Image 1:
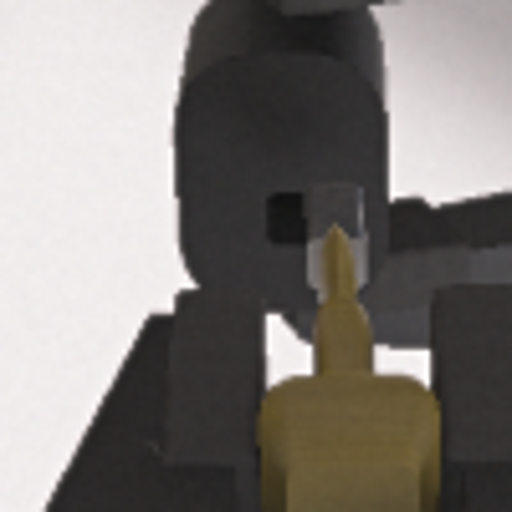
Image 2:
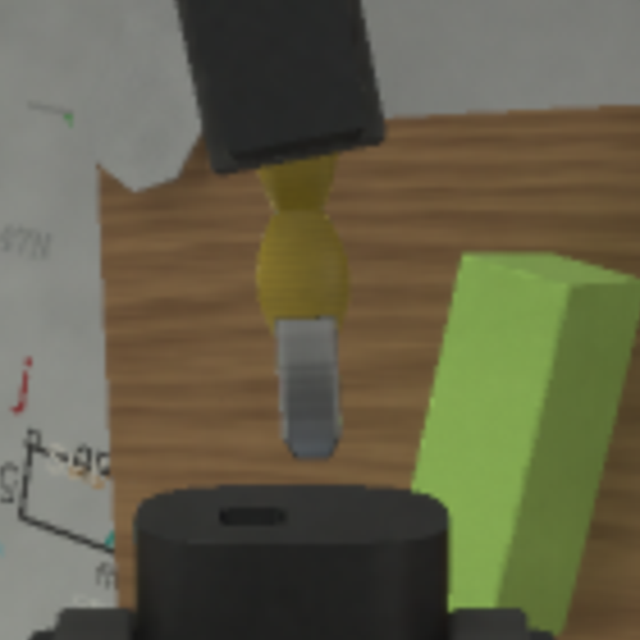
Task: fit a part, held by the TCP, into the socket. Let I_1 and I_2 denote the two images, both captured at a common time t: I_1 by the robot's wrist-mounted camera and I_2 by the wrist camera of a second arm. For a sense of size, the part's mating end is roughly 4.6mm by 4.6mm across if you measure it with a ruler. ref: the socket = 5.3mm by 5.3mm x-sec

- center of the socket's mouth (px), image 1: (296, 219)
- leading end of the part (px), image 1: (332, 197)
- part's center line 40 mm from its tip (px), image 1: (350, 477)
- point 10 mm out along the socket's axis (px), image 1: (294, 271)
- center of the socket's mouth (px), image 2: (252, 516)
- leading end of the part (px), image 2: (313, 454)
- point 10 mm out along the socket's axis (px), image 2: (251, 392)
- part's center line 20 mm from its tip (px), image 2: (298, 196)
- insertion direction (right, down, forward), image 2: [0.00, 0.94, 0.34]
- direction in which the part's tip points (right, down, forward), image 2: [0.06, 0.93, 0.37]
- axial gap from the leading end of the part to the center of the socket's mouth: 6 mm
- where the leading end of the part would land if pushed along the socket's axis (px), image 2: (312, 526)
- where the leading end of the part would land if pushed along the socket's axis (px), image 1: (333, 169)
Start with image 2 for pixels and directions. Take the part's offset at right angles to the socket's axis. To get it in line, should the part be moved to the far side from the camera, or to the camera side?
To the far side from the camera, 3 mm.
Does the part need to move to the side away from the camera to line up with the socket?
Yes
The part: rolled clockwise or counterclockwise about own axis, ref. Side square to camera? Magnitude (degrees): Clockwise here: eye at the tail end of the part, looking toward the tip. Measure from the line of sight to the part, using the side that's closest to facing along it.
Unclear from this view: somewhere between 13 degrees clockwise and 23 degrees counterclockwise. I'd look again from closer, or from another side.
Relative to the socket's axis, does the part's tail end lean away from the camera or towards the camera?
towards
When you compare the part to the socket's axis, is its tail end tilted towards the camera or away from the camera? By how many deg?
towards, 2 degrees
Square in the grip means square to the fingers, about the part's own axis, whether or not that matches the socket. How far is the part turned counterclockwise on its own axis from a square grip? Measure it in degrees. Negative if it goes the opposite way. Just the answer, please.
0
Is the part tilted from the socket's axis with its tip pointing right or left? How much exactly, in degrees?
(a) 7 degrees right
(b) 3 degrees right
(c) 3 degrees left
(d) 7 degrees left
b
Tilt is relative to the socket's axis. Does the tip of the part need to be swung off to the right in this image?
No.
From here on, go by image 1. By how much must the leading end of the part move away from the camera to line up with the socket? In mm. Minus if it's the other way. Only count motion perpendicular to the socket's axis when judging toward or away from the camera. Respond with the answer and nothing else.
+5
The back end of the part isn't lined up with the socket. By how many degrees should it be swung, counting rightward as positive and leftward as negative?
-2°
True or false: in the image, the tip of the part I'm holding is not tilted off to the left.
False
